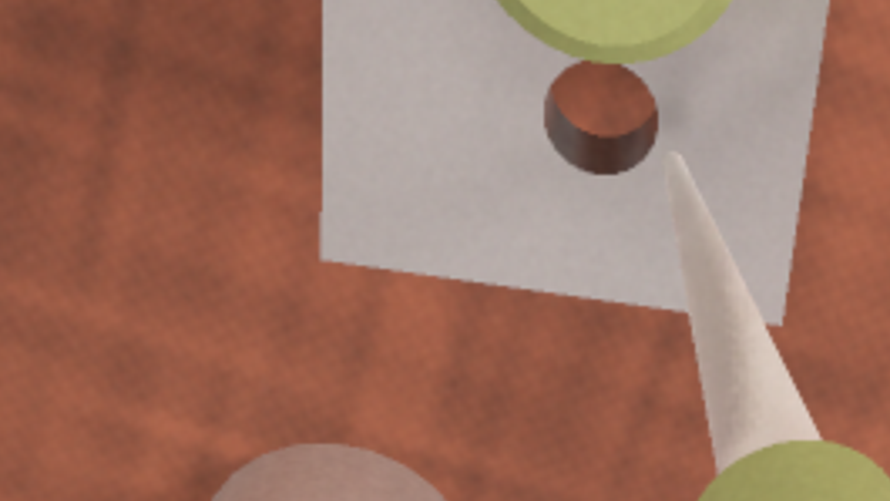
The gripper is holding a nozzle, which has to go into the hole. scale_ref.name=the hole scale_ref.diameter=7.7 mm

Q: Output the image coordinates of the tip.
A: (672, 161)
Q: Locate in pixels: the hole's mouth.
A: (601, 118)
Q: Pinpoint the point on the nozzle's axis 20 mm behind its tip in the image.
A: (717, 297)
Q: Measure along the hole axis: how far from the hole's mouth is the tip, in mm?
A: 4 mm
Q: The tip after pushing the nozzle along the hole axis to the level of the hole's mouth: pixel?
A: (672, 139)
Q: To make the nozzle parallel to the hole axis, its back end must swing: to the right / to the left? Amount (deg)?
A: 8° left
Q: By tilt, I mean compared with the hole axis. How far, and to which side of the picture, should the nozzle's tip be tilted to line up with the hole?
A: 8° to the right
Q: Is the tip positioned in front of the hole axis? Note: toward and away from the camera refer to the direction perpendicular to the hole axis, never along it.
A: No
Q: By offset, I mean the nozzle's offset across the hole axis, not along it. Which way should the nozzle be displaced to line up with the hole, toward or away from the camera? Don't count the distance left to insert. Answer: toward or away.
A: toward
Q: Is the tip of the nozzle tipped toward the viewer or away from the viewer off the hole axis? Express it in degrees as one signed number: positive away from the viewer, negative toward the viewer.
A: -2
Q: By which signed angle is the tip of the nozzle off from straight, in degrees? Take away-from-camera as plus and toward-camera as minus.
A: -2°
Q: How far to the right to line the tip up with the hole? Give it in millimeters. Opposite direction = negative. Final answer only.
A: -5
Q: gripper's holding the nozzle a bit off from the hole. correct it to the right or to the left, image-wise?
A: to the left
